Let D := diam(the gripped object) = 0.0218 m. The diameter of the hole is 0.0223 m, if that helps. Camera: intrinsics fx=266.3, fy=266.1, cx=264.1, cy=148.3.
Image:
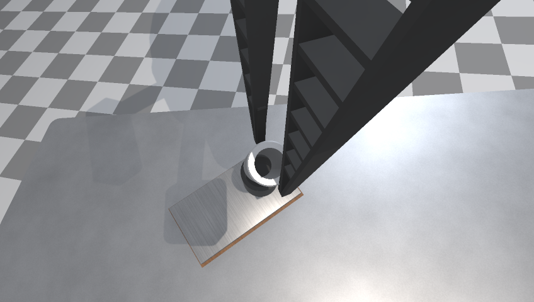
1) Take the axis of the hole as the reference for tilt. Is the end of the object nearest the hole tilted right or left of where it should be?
left
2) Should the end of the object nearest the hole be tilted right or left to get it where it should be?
right
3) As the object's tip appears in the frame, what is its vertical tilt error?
Tip tilted up
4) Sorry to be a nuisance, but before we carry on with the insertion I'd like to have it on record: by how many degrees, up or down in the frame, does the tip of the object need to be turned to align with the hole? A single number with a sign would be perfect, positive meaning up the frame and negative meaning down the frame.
-13°
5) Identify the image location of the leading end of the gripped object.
(260, 165)
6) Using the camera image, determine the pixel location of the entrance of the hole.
(260, 171)
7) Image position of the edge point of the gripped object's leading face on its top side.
(260, 149)
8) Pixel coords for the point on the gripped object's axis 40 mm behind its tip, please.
(267, 164)
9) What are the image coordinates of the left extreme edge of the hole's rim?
(244, 171)
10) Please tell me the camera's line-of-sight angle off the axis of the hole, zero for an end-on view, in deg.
13°
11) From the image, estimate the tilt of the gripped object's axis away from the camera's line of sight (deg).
6°
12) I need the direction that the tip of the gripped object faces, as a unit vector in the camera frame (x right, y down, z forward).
[-0.11, 0.08, 0.99]
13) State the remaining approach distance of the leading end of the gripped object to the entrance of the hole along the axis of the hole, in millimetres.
Hard to tell from nearly end-on: probably 0 to 19 mm. A side view would help.
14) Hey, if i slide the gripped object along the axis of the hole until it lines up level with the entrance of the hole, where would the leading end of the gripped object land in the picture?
(260, 171)
